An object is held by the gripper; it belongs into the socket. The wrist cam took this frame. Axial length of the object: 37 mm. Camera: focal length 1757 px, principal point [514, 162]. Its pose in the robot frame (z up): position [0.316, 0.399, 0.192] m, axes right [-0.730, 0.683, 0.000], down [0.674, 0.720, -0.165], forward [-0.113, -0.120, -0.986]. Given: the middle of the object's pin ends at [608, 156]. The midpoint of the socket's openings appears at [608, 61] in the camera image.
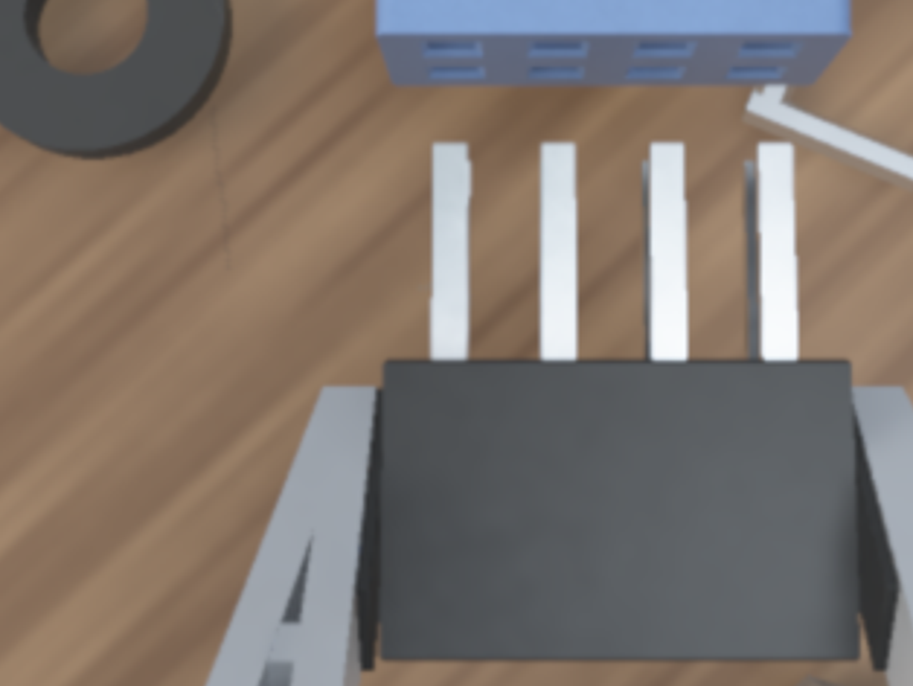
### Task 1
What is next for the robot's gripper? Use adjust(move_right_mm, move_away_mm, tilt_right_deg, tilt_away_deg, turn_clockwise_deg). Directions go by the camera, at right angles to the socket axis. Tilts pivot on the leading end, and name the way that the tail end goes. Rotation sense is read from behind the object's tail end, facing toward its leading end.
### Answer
adjust(0.0, 0.3, 0, 0, 0)
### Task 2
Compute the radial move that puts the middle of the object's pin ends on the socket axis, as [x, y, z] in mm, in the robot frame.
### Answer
[0.0, 0.0, -0.3]
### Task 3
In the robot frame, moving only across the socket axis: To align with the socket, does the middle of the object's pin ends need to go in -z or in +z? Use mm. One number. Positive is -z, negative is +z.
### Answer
0.3
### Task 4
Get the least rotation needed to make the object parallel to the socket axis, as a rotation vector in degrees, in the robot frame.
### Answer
[0, 0, 0]
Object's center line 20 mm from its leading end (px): [611, 419]
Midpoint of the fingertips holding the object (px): [611, 428]
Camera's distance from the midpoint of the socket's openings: 13.7 cm
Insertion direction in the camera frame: [0.00, -0.99, 0.16]
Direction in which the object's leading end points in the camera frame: [0.00, -0.99, 0.16]
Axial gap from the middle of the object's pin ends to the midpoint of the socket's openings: 7.5 mm
